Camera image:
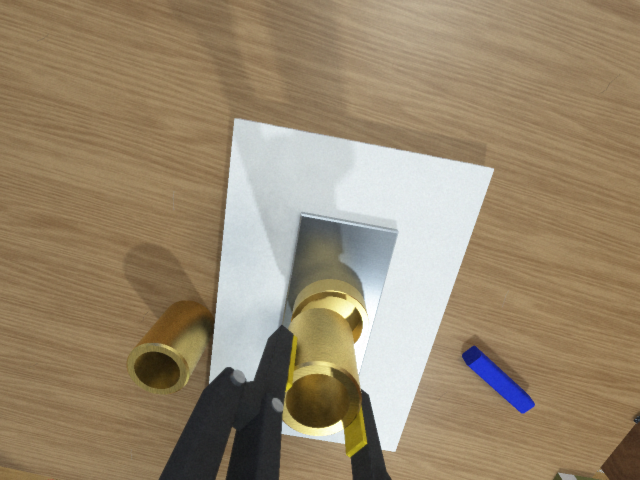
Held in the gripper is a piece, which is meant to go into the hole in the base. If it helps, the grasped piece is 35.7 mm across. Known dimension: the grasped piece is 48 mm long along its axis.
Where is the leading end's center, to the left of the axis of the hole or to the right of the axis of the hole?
Left
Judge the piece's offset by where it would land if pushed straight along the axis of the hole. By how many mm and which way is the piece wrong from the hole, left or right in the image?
5.7 mm left
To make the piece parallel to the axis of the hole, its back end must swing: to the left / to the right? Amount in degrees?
0°
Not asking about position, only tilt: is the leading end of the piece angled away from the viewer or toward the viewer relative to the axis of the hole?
Away
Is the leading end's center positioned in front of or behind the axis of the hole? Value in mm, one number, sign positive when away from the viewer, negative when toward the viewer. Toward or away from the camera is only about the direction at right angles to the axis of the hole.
-1.2
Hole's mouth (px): (330, 325)
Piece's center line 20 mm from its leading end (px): (318, 360)
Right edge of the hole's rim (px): (363, 326)
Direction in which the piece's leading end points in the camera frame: [0.01, -0.25, 0.97]
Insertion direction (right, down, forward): [0.02, -0.33, 0.94]
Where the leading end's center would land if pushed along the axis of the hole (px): (320, 324)
